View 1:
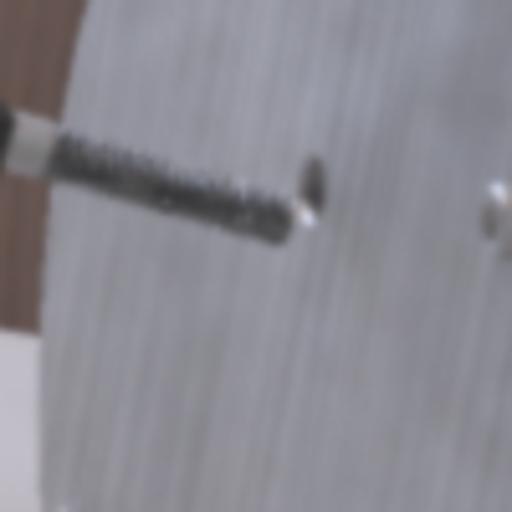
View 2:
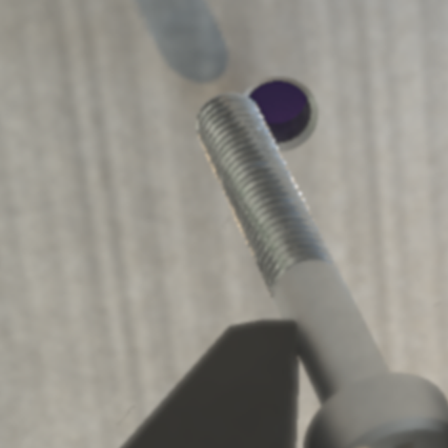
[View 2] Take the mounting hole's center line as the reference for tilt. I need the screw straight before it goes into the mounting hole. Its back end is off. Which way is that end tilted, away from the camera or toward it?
Away from the camera.
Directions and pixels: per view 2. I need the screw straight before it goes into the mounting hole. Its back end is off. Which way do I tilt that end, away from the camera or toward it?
Toward the camera.
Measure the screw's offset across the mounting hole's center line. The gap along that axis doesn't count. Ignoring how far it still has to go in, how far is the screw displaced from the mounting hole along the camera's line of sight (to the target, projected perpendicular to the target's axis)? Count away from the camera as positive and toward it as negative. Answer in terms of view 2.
-1 mm
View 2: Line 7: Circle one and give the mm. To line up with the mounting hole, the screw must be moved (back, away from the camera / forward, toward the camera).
Back, away from the camera, 1 mm
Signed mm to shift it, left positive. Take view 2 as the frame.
-3 mm
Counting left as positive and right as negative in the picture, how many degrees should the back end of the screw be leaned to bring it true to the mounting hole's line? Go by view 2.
12°
